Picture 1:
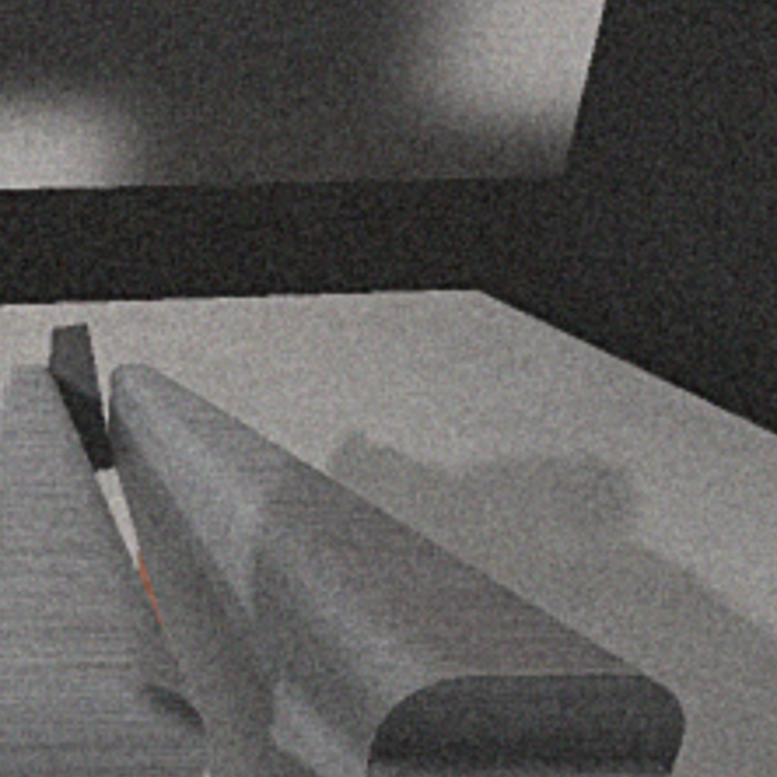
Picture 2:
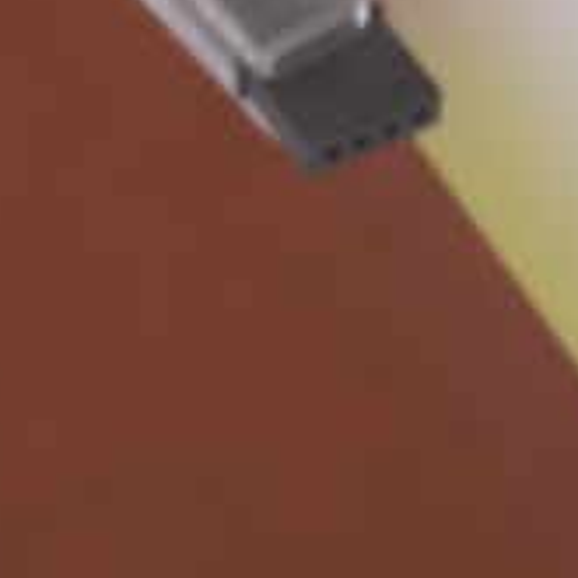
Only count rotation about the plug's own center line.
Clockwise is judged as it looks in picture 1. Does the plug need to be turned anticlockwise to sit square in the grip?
No
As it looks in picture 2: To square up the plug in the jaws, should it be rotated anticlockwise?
Yes
